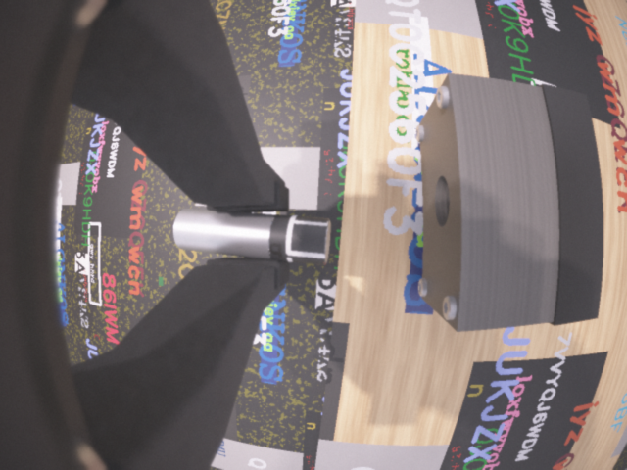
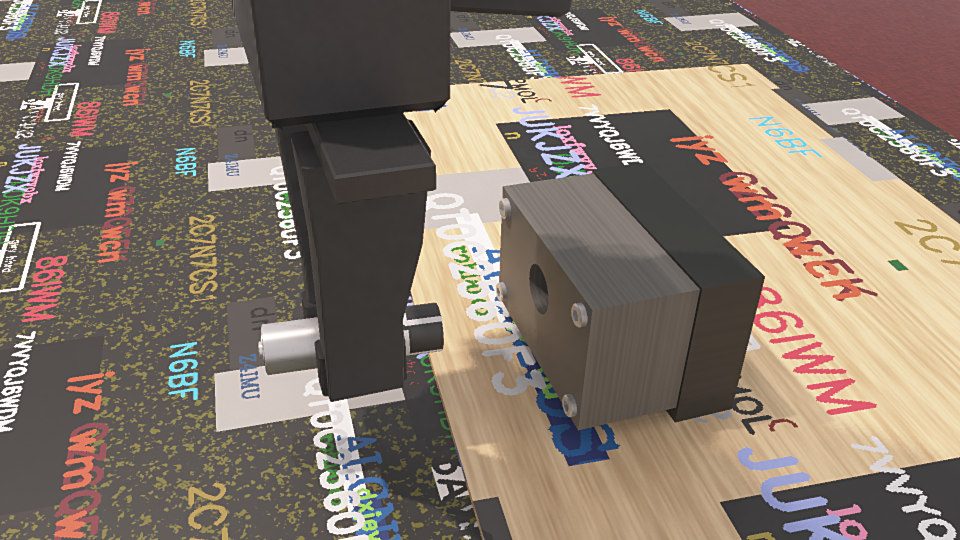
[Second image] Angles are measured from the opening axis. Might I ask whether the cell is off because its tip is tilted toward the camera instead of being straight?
Yes

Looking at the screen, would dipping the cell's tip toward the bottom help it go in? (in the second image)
No

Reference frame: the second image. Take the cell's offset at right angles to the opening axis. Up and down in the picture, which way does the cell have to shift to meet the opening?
Up

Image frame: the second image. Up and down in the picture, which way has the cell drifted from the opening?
Down

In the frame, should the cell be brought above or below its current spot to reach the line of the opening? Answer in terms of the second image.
Above

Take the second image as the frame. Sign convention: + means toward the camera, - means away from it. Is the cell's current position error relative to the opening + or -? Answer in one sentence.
The error is +.
